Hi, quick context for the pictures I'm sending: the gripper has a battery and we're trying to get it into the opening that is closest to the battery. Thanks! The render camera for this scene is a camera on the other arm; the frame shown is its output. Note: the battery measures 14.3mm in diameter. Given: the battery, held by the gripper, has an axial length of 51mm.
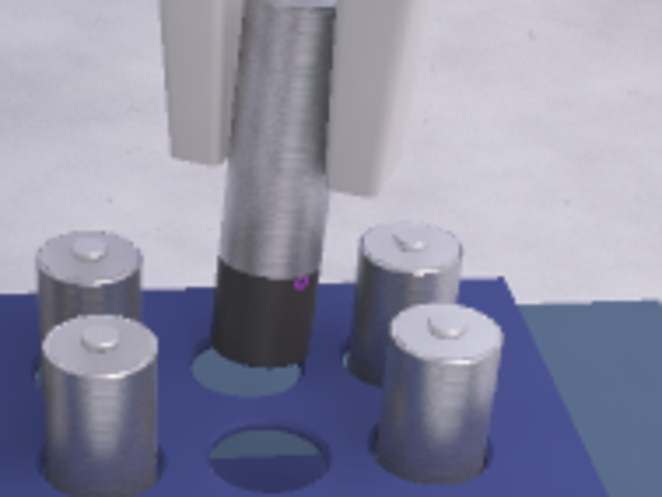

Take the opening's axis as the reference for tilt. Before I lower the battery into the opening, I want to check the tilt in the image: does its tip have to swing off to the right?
Yes

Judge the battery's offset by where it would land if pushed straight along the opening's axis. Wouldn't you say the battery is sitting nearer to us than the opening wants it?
No

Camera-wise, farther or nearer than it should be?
Farther

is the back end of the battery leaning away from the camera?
yes

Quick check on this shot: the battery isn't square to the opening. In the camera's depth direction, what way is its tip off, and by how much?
Toward the camera, 6°

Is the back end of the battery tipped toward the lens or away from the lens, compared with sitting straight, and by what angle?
Away from the lens, 6°

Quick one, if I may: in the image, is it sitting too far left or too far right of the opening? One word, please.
right

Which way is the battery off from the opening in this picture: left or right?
right

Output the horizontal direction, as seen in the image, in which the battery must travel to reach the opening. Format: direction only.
left
